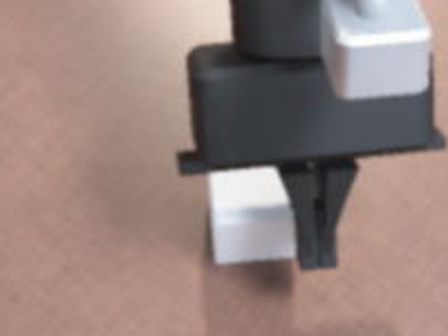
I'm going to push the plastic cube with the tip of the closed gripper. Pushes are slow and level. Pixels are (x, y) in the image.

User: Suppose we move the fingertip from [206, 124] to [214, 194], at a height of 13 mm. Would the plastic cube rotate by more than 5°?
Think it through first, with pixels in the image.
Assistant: In the image, it goes mostly down.
The center of mass is at [251, 206]. Projected to the push's height, it's at [251, 211].
The push's line passes left of the center of mass.
Pushing down, left of the center of mass, turns it counterclockwise.
Answer: Yes
